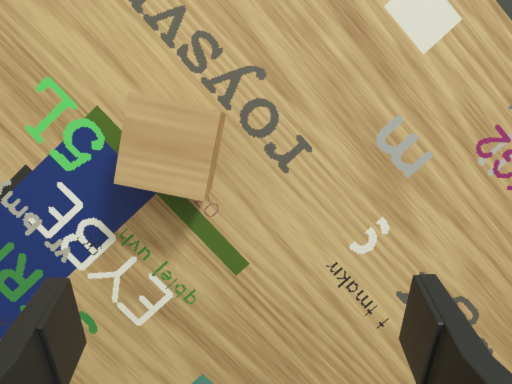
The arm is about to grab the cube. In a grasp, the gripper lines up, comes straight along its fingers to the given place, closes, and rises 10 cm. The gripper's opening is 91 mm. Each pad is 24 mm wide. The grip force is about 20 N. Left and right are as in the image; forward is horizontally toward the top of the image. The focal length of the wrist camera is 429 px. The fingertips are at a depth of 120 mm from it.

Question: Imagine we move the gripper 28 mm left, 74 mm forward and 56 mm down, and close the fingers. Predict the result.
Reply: It slips out as the fingers close.

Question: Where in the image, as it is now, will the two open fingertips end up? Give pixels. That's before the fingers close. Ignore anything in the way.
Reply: (50, 62) and (290, 62)

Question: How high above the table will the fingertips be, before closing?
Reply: 25 mm
